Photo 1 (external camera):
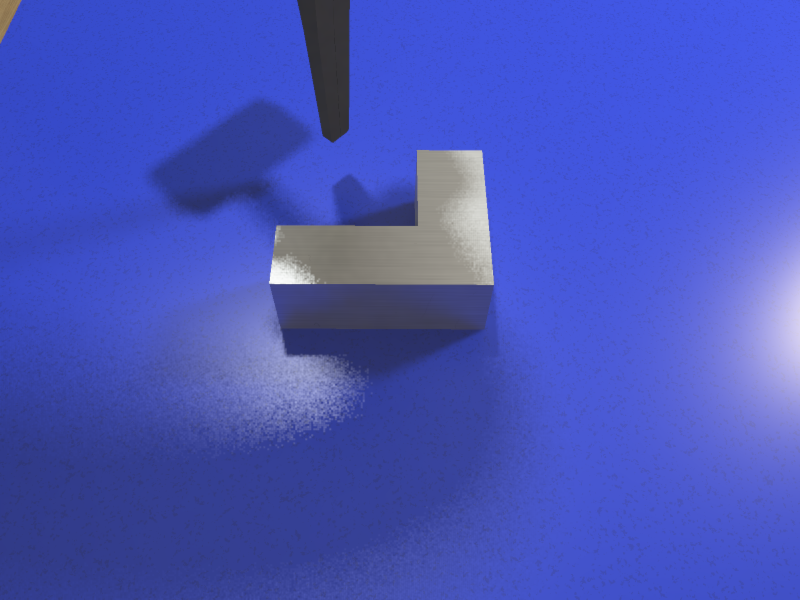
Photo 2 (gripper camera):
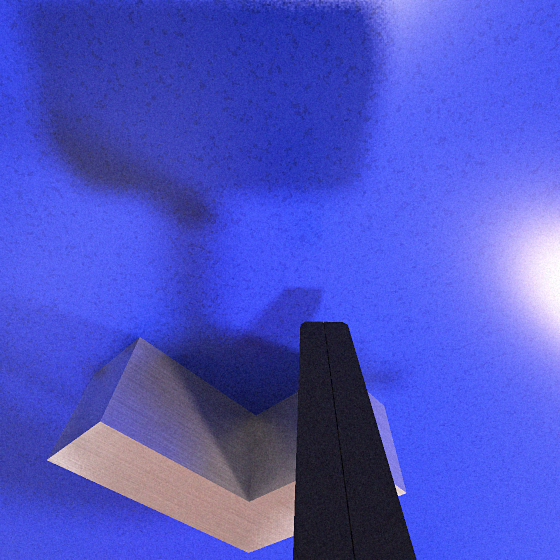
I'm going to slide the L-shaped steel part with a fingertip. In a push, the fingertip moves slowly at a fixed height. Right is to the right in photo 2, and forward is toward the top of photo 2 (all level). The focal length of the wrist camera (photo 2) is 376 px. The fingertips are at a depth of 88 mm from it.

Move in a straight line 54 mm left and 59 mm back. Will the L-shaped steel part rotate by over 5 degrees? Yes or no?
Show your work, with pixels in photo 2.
The push goes from [322, 328] to [142, 465].
In photo 2, it goes mostly left.
The center of mass is at [238, 451]. Projected to the push's height, it's at [236, 470].
The push's line passes above the center of mass.
Pushing left, above the center of mass, turns it counterclockwise.
Answer: Yes

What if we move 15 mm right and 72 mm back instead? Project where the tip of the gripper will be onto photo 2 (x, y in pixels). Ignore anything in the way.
[352, 489]

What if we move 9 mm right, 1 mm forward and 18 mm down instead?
[349, 283]

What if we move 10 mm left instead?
[281, 328]
